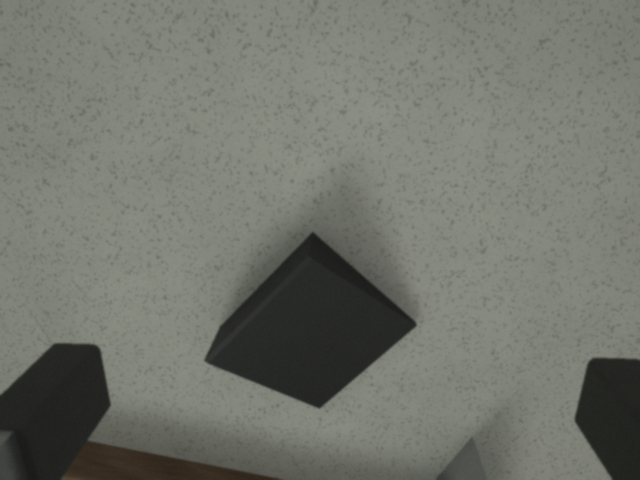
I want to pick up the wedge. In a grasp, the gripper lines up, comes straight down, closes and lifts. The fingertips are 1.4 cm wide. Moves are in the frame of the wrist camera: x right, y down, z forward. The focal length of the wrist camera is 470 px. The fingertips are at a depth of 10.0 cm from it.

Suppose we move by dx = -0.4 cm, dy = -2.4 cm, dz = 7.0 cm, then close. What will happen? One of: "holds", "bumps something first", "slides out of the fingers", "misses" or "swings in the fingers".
slides out of the fingers

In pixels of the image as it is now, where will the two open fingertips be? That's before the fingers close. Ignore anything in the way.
(182, 255) and (459, 261)

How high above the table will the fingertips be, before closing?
1.6 cm

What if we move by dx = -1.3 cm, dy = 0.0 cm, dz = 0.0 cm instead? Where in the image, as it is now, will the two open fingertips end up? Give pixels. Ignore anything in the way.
(47, 376) and (517, 390)

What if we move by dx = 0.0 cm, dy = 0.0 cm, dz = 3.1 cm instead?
(156, 344) and (517, 354)
